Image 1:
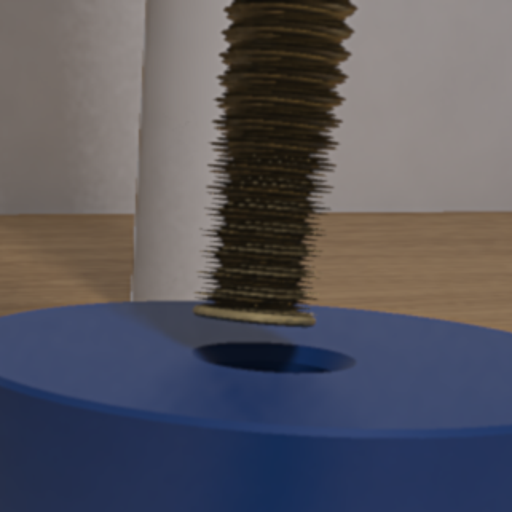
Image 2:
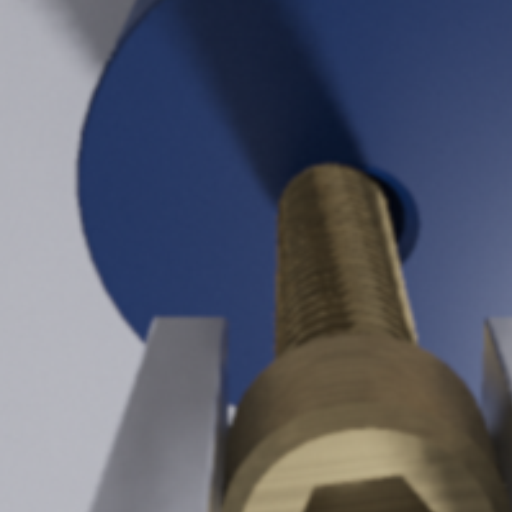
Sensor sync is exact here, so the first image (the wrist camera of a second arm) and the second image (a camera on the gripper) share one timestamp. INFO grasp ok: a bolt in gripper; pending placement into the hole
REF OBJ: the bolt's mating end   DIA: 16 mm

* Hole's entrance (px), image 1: (273, 356)
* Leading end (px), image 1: (253, 320)
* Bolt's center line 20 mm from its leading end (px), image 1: (273, 154)
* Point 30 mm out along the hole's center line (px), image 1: (294, 99)
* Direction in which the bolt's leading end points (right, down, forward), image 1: [-0.09, 0.97, 0.23]
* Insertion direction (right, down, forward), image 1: [-0.04, 0.94, 0.33]
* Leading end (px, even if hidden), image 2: (330, 213)
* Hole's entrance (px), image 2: (351, 225)
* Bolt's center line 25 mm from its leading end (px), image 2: (338, 283)
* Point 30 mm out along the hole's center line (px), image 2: (355, 334)
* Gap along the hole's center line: 3.6 mm
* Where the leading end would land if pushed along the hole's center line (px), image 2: (330, 202)
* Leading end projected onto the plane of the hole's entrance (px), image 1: (251, 349)
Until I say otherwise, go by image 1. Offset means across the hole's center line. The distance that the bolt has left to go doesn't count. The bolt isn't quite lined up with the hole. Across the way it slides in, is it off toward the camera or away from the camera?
away
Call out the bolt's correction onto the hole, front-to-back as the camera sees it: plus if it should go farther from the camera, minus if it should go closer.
-3.9 mm
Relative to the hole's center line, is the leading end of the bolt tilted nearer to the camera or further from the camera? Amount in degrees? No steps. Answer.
6 deg nearer
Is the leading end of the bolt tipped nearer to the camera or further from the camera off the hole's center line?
Nearer
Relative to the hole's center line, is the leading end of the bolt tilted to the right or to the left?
Left
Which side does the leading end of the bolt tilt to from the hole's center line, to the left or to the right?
Left
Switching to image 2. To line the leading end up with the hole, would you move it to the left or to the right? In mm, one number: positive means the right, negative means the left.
2.9
